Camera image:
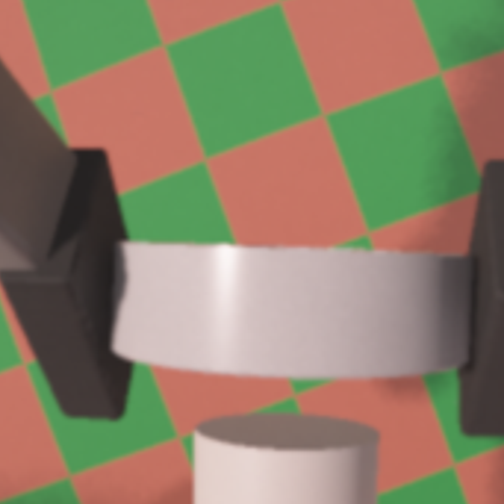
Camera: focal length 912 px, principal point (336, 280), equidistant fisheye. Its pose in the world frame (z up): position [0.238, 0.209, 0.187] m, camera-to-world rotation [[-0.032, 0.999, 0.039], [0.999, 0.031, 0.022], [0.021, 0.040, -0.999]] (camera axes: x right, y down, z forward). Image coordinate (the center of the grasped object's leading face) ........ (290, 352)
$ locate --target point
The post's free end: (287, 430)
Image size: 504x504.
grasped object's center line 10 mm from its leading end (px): (293, 274)
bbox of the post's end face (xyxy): [195, 412, 379, 451]
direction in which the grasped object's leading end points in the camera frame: [-0.04, 1.00, 0.04]
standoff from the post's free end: 9.6 mm
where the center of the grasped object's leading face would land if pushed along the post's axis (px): (288, 425)
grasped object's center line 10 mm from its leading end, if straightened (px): (293, 274)
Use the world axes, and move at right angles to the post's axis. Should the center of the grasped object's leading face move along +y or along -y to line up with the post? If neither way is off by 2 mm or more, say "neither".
neither
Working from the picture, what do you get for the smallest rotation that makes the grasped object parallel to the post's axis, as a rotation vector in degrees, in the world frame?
[0, 0, 0]
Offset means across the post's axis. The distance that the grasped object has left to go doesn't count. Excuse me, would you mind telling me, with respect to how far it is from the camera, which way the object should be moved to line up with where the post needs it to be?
Nearer the camera
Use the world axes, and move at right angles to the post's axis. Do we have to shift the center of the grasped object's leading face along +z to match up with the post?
yes
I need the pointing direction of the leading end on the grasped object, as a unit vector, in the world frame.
[1.00, -0.01, 0.00]
